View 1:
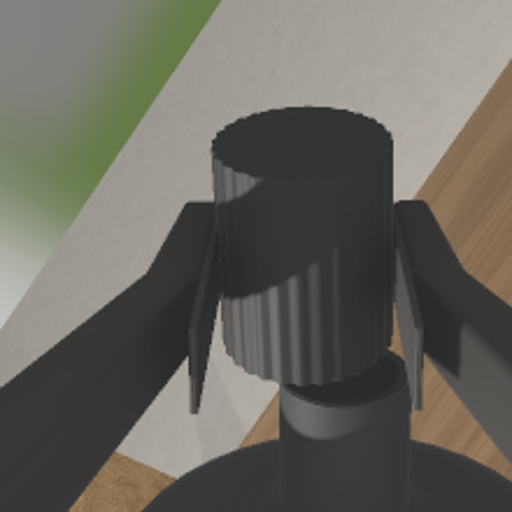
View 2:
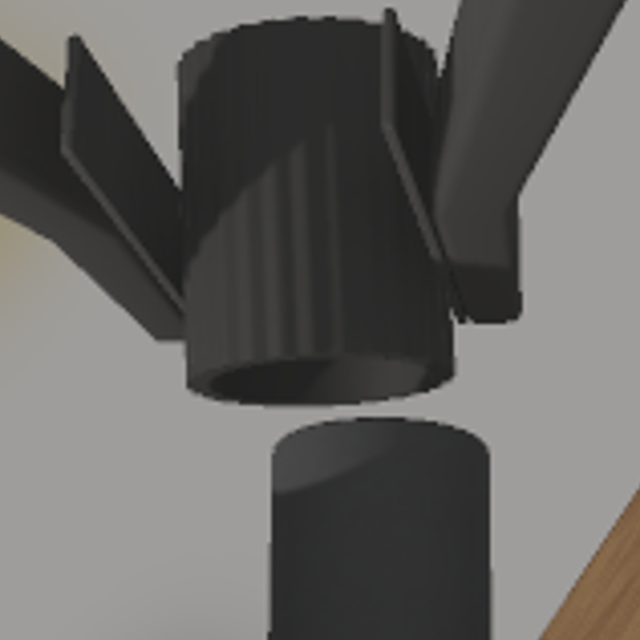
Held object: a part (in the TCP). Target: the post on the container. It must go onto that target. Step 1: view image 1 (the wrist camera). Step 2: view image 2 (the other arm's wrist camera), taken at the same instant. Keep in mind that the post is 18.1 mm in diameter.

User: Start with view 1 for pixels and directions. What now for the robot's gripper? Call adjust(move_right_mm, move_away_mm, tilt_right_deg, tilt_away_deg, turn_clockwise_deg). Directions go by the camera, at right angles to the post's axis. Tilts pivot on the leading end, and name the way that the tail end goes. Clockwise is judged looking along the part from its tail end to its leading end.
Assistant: adjust(5.0, 0.8, 1, 8, 0)
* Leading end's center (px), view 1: (308, 332)
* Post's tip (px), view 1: (345, 370)
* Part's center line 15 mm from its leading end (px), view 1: (305, 233)
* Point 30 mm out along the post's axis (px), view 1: (347, 158)
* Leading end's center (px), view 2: (321, 381)
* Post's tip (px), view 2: (381, 449)
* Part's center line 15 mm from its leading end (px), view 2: (313, 210)
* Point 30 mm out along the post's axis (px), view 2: (382, 124)
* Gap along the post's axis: 6 mm
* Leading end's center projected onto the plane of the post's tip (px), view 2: (320, 449)
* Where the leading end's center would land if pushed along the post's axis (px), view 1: (308, 373)

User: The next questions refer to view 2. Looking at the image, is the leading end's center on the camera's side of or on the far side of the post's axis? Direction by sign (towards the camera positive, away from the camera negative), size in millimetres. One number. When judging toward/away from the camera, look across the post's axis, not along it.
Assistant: 0
